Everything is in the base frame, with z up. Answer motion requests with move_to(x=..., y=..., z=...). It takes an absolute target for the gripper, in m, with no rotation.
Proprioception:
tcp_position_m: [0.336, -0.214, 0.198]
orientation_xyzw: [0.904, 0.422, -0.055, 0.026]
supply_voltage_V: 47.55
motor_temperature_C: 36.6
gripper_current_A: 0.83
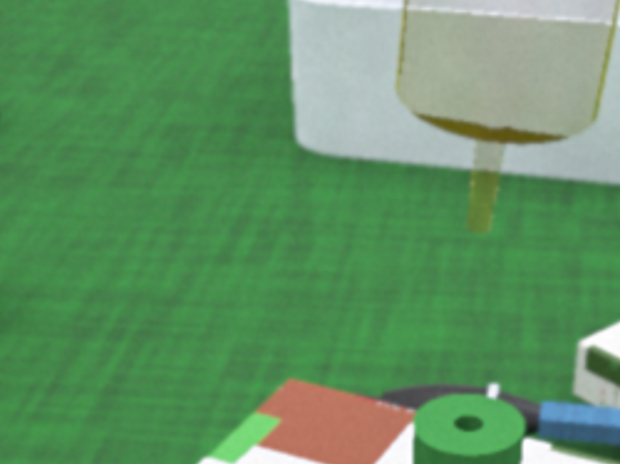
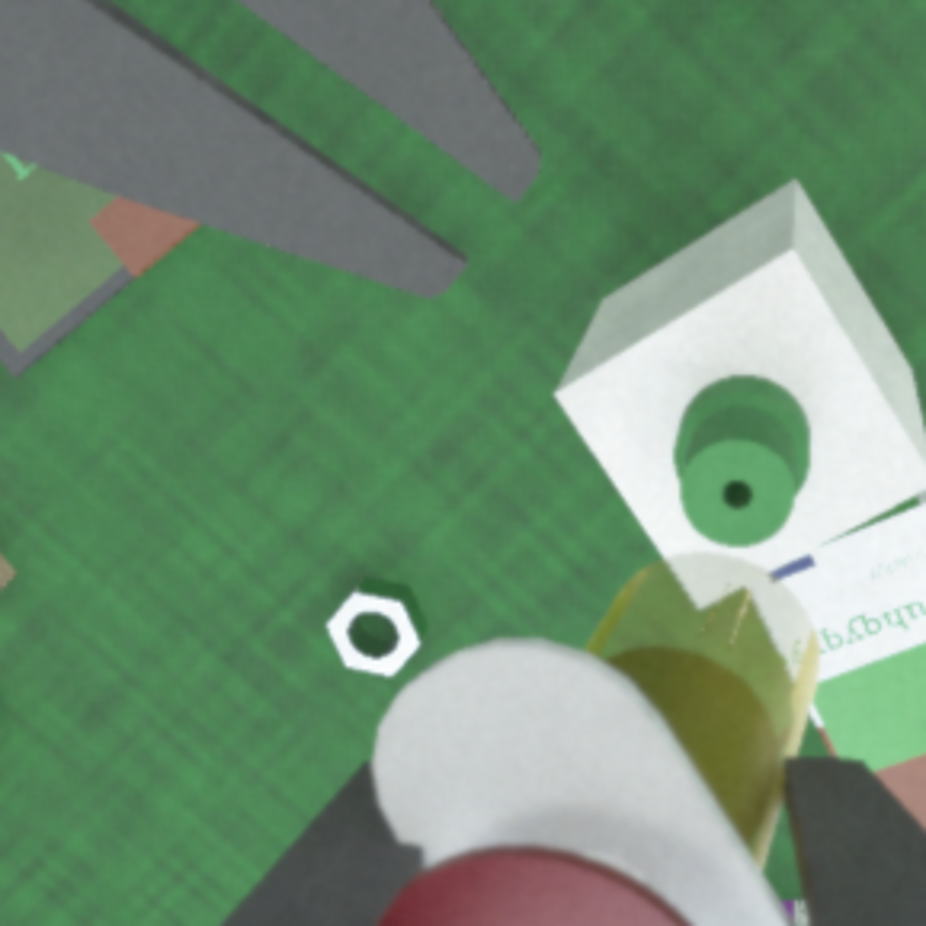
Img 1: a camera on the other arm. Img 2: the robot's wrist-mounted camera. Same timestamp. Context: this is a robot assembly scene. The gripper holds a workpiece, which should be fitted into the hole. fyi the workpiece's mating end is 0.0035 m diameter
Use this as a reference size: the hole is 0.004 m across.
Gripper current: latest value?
0.83 A
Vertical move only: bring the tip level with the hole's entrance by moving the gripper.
move_to(x=0.336, y=-0.214, z=0.171)
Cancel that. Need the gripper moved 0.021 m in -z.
move_to(x=0.336, y=-0.214, z=0.177)
